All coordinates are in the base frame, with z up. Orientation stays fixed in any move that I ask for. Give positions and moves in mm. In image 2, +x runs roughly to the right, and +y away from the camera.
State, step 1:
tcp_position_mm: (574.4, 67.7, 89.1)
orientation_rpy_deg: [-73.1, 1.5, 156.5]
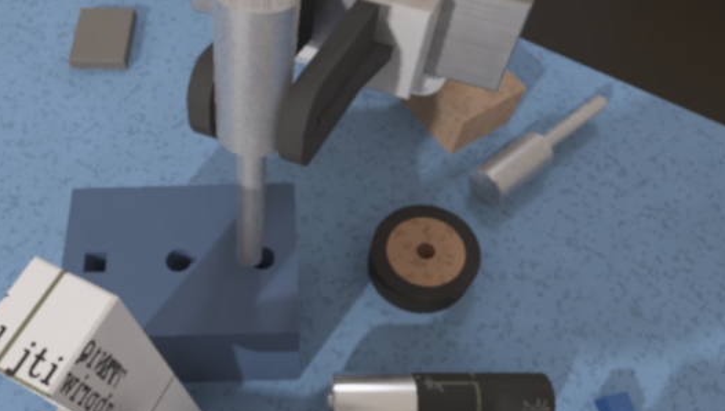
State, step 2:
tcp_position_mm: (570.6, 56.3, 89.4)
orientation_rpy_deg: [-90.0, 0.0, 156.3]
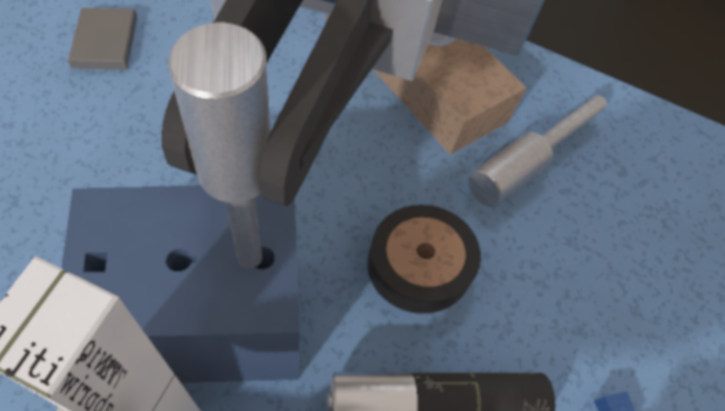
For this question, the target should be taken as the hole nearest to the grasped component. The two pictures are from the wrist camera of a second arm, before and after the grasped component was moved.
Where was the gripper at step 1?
(574.4, 67.7, 89.1)
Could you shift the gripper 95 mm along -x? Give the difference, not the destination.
(-95.0, 0.0, 0.0)
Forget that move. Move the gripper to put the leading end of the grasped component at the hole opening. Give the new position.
(573.6, 58.3, 85.1)
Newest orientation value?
[-90.0, 0.0, 156.3]
